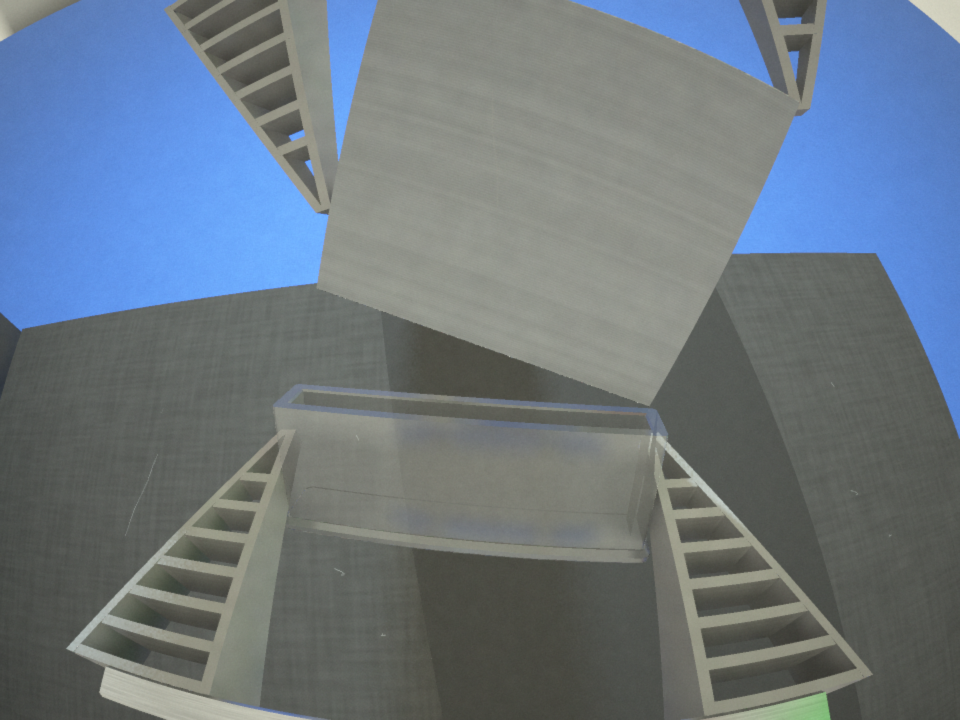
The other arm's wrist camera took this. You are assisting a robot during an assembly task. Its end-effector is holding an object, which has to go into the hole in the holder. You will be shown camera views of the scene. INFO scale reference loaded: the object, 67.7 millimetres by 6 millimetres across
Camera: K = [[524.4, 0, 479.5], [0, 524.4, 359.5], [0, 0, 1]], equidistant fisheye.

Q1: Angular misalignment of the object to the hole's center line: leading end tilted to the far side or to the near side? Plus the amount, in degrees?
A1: far side, 14 degrees
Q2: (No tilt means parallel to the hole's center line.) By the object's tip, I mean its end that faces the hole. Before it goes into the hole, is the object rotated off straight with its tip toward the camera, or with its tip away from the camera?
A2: It's rotated with its tip away from the camera.
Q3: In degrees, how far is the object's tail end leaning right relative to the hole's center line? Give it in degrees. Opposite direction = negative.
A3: 15
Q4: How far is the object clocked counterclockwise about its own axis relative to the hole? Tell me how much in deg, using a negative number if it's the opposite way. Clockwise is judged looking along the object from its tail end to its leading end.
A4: -2
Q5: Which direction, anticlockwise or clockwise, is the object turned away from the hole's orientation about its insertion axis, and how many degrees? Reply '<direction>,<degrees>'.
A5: clockwise,2
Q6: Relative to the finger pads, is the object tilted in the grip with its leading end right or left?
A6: left
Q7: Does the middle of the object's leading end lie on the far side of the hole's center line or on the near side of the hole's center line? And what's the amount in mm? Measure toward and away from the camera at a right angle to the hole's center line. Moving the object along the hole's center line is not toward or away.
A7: far side, 7 mm
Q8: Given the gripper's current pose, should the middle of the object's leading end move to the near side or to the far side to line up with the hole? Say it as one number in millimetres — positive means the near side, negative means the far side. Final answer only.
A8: 7
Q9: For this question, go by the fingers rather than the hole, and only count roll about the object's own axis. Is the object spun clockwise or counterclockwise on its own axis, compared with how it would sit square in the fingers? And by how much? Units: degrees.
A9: clockwise, 1 degree
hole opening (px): (465, 409)
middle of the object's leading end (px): (485, 339)
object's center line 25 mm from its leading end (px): (527, 218)
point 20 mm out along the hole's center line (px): (468, 304)
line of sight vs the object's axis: 60 degrees
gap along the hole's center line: 12 mm
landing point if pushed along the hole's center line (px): (483, 396)
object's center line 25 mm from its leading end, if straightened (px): (489, 206)
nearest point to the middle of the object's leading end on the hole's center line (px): (467, 350)
